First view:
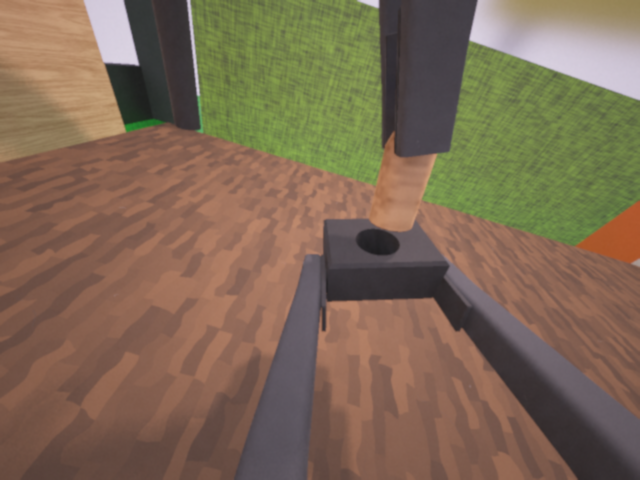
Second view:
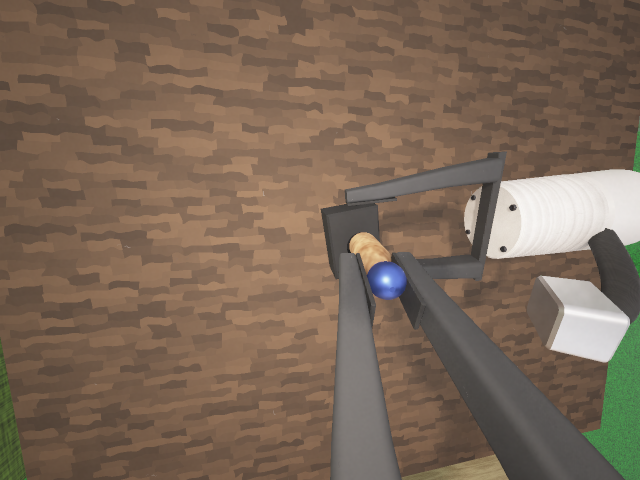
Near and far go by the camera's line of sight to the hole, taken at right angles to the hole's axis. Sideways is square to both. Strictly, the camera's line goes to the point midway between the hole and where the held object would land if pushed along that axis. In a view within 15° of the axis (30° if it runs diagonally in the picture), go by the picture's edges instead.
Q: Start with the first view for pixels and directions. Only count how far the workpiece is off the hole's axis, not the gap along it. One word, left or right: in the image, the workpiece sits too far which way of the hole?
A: right
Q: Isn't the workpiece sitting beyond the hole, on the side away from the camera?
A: Yes
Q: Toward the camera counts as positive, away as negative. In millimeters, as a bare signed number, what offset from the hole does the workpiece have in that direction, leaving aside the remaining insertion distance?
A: -3.0
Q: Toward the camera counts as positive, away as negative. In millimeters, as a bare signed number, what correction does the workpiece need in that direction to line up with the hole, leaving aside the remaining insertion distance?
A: 3.0
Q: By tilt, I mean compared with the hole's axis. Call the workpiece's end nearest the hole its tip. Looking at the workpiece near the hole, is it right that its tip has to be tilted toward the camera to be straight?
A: No
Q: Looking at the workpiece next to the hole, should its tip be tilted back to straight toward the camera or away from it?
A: Its tip should be tilted back away from the camera.
